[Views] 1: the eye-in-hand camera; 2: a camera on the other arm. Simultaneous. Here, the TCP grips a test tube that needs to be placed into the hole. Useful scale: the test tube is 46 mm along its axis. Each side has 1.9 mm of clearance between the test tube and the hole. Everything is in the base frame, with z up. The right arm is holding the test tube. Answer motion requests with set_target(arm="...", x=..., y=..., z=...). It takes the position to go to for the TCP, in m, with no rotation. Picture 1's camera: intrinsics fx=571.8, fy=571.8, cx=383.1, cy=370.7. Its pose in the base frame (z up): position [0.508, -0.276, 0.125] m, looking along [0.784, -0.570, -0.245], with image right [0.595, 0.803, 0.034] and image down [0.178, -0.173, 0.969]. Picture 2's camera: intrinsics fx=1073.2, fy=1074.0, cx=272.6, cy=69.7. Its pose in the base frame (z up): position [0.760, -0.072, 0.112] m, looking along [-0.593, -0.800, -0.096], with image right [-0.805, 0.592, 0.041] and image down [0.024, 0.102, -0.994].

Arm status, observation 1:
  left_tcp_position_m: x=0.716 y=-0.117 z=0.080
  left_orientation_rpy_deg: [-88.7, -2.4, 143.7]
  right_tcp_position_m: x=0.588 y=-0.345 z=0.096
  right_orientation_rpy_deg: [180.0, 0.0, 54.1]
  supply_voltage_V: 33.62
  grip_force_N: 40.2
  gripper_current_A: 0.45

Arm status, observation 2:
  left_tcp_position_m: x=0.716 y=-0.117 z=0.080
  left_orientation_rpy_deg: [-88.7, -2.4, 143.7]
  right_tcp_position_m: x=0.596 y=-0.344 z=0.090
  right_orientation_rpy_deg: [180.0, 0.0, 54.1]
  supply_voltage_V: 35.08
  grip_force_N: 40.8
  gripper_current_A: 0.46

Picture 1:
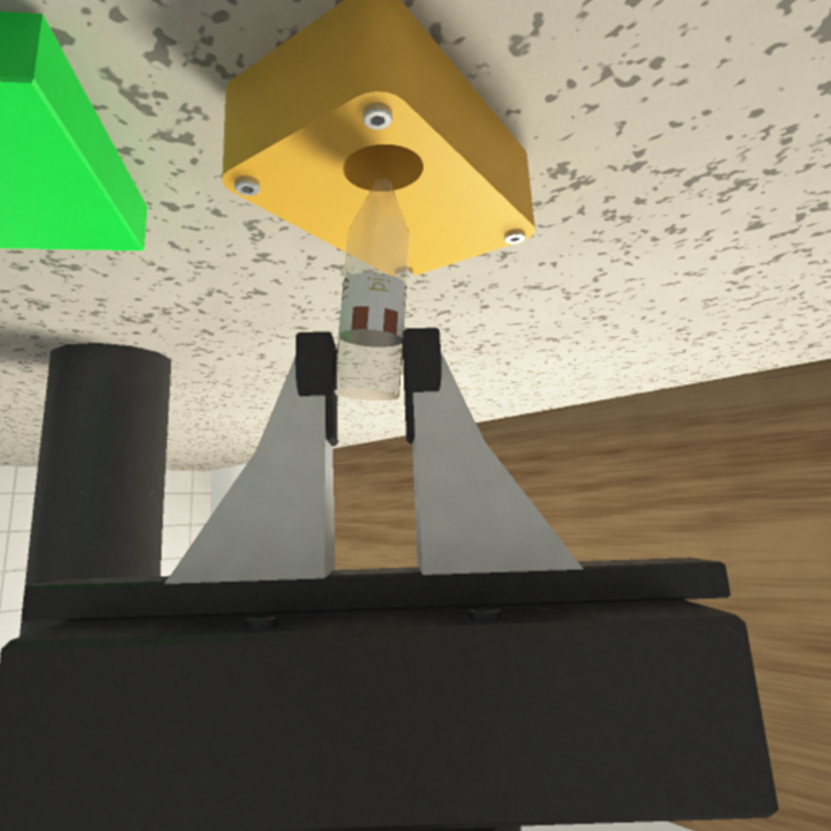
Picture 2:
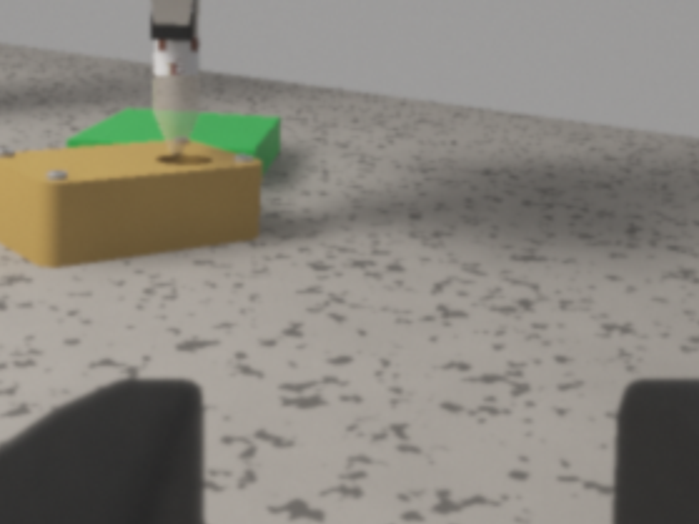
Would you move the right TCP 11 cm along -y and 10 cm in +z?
set_target(arm="right", x=0.596, y=-0.454, z=0.190)
